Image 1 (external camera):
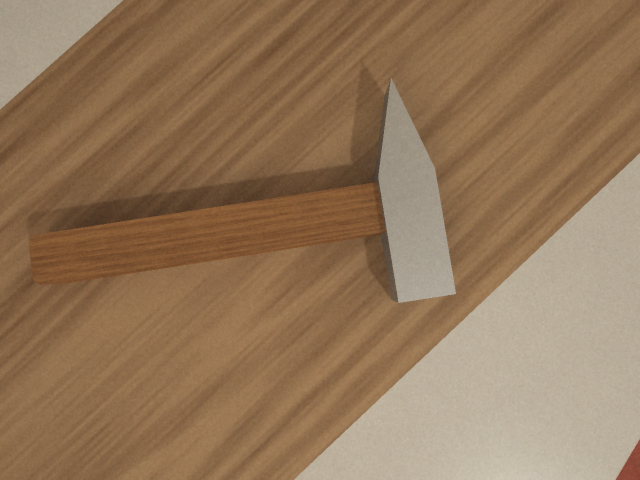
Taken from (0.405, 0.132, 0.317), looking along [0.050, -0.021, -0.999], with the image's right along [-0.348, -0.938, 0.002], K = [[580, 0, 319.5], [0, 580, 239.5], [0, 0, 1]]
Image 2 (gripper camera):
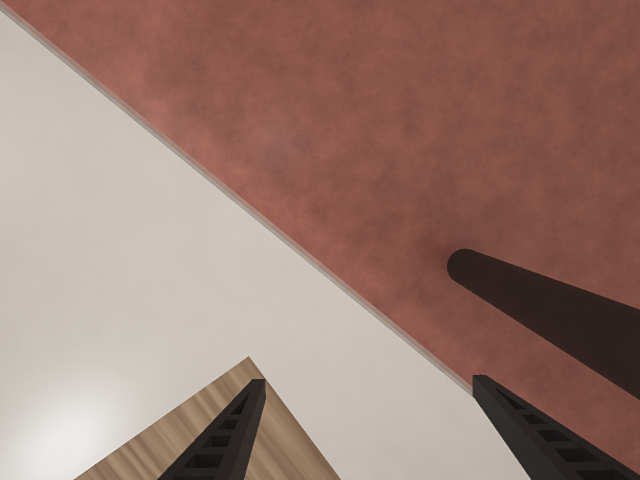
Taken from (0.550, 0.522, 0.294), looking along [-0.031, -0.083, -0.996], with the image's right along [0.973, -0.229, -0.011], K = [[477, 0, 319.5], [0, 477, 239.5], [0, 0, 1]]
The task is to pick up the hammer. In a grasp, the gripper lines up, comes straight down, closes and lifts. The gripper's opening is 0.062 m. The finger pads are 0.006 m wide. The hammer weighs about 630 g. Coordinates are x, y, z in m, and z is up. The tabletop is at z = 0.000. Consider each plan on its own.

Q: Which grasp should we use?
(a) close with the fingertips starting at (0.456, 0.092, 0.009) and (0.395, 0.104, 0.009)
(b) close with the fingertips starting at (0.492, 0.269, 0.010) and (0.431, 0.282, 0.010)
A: (a)

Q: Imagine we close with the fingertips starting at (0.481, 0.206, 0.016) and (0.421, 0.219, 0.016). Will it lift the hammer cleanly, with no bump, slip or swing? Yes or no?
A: No

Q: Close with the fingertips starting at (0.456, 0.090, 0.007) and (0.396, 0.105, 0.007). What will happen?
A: It's held firmly, and lifts cleanly.
